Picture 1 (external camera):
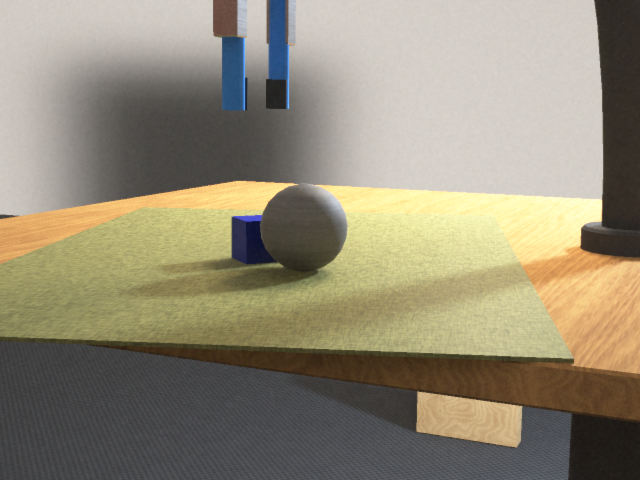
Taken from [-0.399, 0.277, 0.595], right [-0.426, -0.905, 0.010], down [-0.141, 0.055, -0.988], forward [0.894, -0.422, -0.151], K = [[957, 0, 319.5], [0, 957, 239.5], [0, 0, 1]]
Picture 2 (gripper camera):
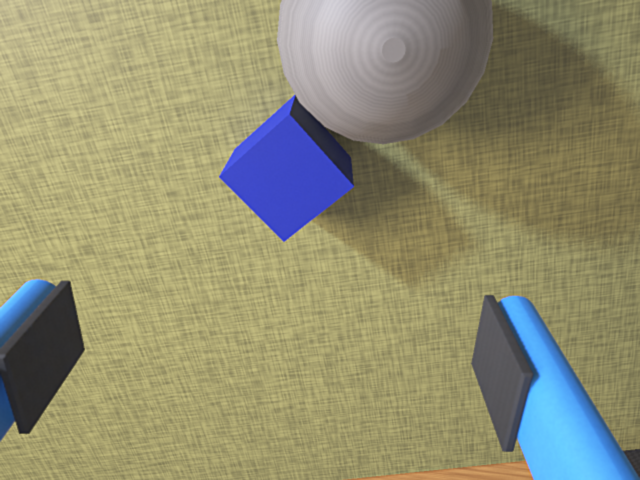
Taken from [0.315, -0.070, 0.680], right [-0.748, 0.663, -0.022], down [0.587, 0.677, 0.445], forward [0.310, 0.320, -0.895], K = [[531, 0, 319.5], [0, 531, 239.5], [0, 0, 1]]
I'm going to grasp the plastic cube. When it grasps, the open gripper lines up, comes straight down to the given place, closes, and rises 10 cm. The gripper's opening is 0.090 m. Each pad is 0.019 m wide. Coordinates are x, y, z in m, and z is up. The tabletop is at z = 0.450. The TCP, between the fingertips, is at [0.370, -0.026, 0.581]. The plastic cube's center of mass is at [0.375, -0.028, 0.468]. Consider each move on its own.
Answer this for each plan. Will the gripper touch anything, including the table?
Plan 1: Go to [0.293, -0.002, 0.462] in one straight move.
Yes.
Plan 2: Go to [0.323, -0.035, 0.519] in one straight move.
No.
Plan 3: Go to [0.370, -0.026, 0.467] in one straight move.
No.
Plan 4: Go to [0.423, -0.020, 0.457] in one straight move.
No.
